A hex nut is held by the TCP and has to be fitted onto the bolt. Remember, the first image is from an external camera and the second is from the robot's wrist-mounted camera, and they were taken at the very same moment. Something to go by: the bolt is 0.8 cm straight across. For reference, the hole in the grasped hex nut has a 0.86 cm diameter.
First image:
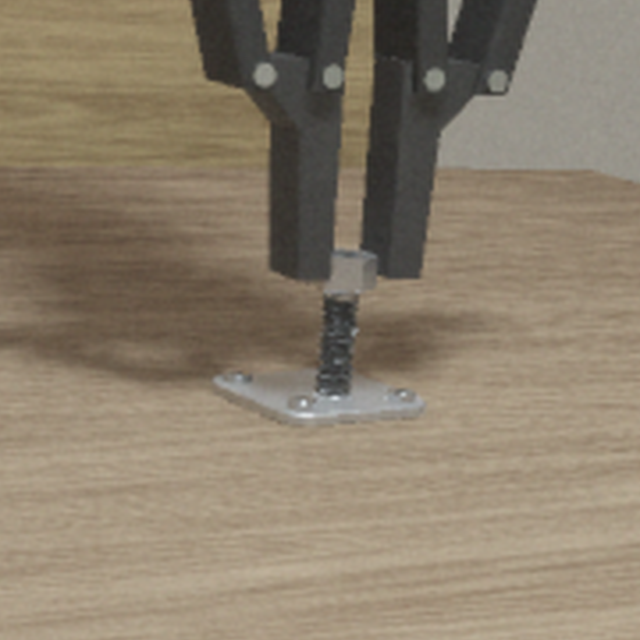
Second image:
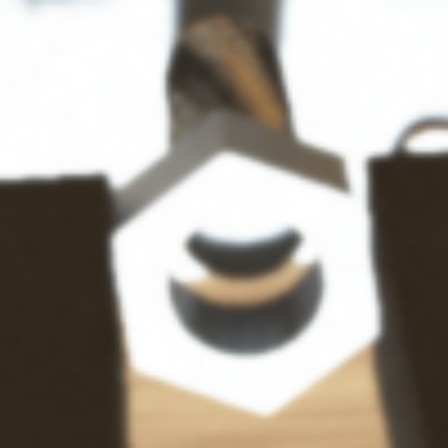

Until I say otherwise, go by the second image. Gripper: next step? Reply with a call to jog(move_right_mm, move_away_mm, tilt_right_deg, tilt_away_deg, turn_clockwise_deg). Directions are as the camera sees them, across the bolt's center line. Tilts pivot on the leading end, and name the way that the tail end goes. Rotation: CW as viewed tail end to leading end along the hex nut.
jog(0.2, 0.0, 0, 0, 0)
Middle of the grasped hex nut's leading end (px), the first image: (340, 286)
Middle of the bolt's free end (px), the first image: (340, 292)
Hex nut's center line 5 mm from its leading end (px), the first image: (342, 262)
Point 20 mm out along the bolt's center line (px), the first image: (348, 196)
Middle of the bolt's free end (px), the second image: (241, 220)
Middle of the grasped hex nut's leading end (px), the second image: (239, 230)
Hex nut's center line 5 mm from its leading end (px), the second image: (244, 270)
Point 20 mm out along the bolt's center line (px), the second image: (262, 388)
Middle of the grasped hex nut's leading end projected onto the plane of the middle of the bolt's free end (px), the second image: (238, 220)
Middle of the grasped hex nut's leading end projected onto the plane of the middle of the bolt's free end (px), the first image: (340, 292)
